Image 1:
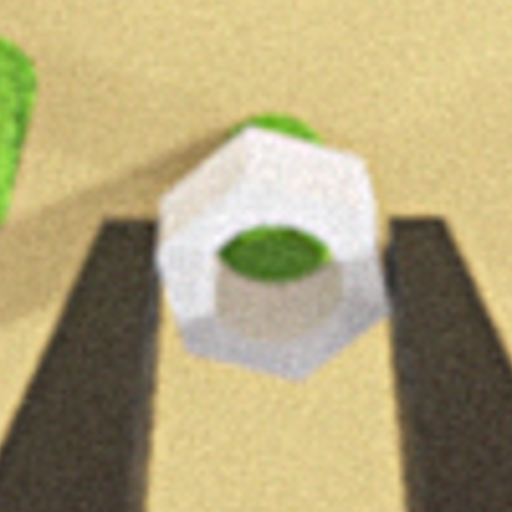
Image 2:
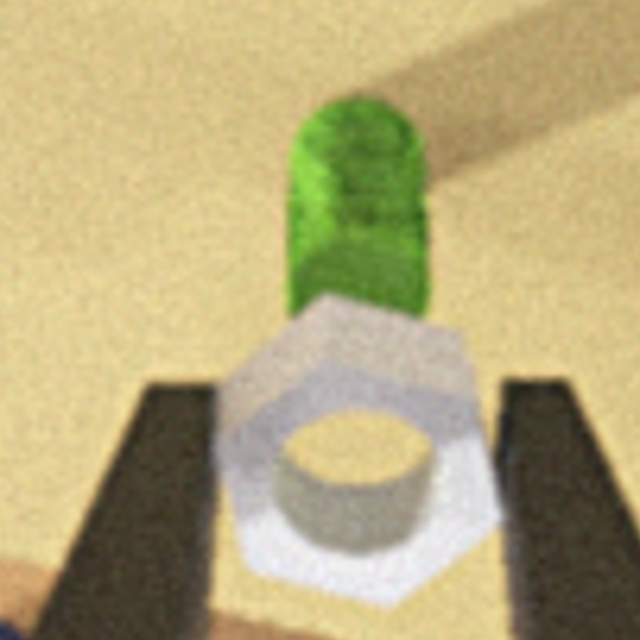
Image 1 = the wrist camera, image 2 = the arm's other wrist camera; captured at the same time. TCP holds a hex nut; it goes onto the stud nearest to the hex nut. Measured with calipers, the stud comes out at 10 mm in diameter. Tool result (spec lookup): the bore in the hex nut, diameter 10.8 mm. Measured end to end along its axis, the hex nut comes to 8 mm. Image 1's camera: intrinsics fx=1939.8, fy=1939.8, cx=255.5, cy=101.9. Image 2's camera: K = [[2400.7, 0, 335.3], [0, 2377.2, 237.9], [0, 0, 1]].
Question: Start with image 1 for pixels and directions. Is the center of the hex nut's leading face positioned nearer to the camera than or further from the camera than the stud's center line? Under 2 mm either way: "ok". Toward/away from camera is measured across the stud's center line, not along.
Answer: nearer
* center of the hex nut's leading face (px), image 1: x=274, y=226
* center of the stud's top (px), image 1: x=273, y=284
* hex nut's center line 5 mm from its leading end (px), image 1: x=274, y=259
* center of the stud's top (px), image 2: x=358, y=296
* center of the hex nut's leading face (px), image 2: x=357, y=414
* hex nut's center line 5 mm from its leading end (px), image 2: x=358, y=455
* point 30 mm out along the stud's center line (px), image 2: x=360, y=561
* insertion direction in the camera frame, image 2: [0.00, -0.45, 0.89]
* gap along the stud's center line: 3 mm
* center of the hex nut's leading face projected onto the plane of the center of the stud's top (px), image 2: x=357, y=392
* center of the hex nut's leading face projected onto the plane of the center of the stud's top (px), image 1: x=274, y=208
